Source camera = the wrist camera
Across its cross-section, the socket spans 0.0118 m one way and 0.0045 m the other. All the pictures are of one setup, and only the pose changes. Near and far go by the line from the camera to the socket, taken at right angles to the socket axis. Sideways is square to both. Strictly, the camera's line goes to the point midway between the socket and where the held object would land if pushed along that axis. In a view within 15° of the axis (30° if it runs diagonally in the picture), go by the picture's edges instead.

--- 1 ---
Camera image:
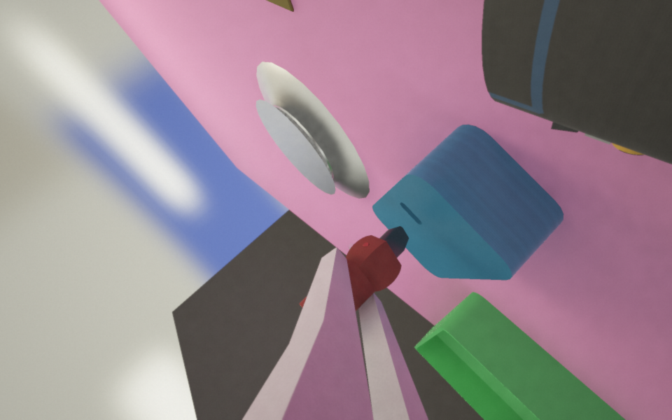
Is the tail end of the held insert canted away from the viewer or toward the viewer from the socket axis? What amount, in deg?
4° toward
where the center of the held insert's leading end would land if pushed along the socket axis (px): (416, 220)

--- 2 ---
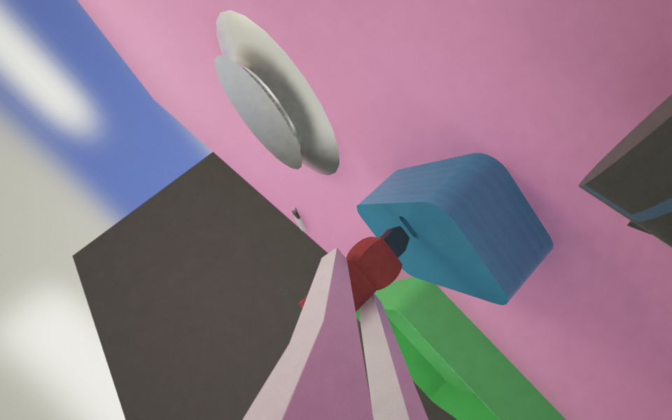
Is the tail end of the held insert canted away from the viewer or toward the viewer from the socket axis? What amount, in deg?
0°
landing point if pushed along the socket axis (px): (409, 227)

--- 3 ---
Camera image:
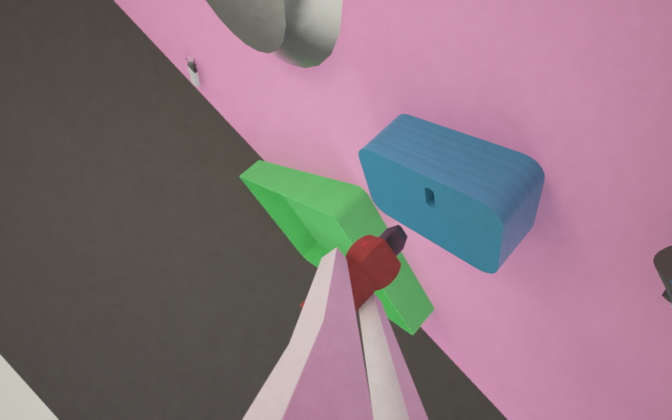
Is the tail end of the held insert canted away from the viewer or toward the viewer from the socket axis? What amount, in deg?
0°
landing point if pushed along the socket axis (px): (431, 200)

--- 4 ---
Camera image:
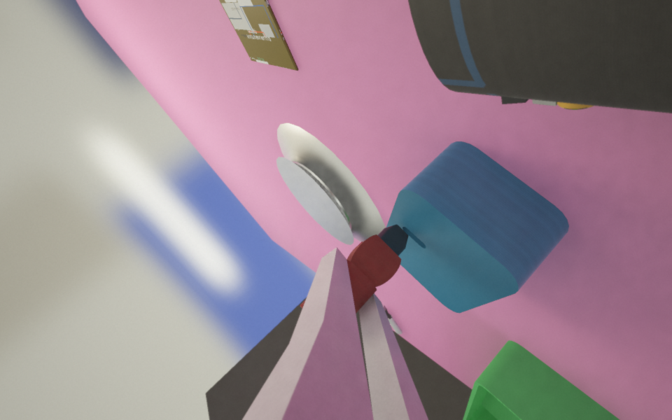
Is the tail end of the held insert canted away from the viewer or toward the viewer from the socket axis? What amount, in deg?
1° toward
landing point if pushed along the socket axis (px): (404, 228)

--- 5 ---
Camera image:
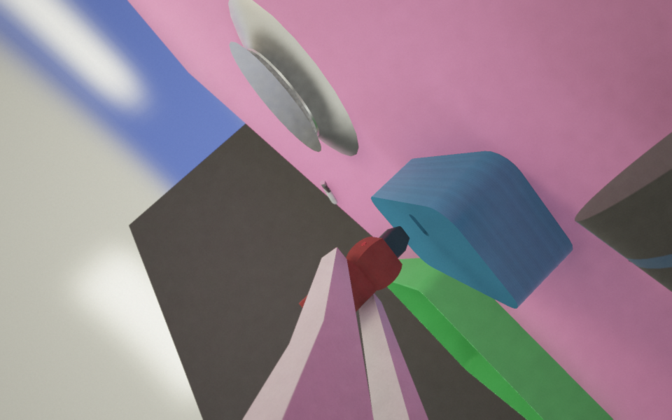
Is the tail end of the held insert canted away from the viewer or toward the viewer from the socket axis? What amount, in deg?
9° toward
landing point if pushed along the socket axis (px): (414, 222)

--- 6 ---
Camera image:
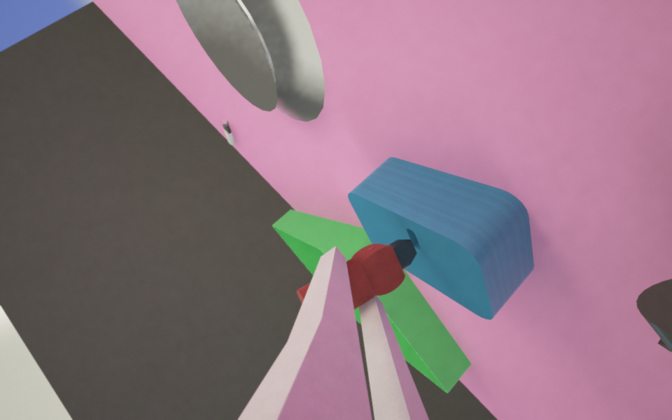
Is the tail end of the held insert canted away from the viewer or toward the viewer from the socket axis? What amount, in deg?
6° toward
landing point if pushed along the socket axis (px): (416, 242)

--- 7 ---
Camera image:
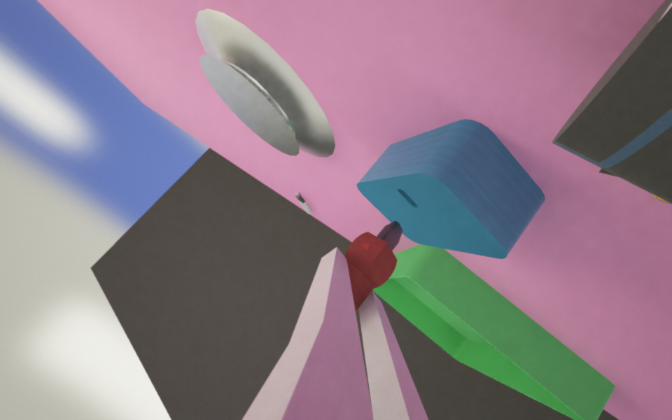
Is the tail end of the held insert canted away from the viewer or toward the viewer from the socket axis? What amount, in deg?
2° toward
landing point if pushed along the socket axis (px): (419, 200)

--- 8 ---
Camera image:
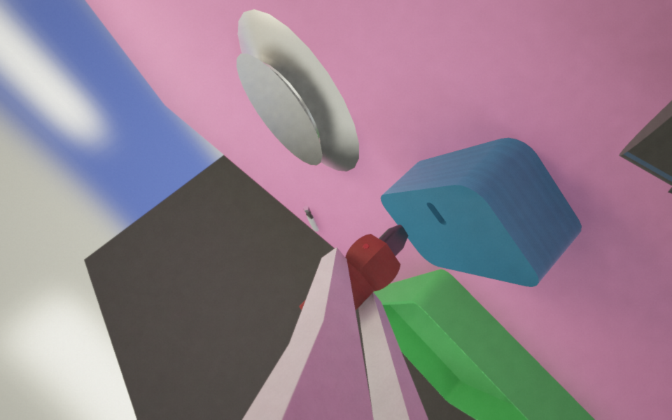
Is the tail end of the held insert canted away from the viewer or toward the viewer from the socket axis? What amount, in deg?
5° away
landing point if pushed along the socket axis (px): (430, 203)
